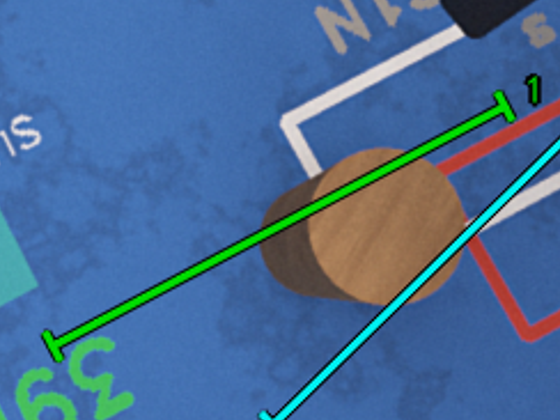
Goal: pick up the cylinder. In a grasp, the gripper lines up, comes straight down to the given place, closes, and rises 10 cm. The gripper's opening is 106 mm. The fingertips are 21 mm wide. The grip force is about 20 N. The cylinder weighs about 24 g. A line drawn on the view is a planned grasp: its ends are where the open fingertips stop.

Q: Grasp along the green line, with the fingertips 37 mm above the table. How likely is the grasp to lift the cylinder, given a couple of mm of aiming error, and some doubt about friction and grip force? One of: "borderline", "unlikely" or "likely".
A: likely
